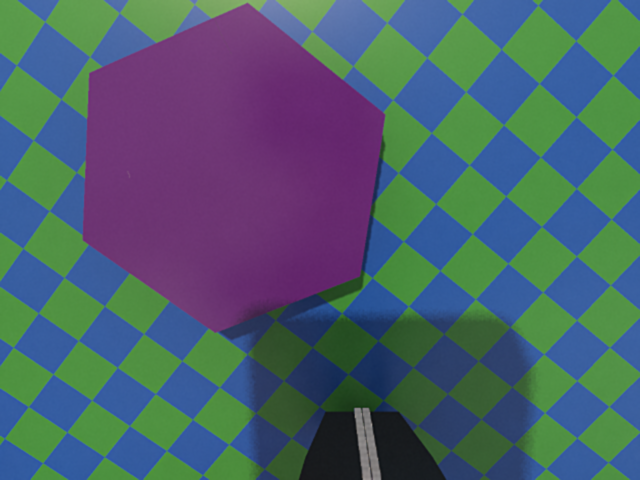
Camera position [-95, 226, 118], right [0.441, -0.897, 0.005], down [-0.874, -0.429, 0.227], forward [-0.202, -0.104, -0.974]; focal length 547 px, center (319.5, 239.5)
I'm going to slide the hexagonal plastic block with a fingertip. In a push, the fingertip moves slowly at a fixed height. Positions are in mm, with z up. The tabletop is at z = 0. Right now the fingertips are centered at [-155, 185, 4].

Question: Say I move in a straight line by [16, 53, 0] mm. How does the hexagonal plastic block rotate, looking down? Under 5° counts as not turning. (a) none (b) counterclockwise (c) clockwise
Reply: c
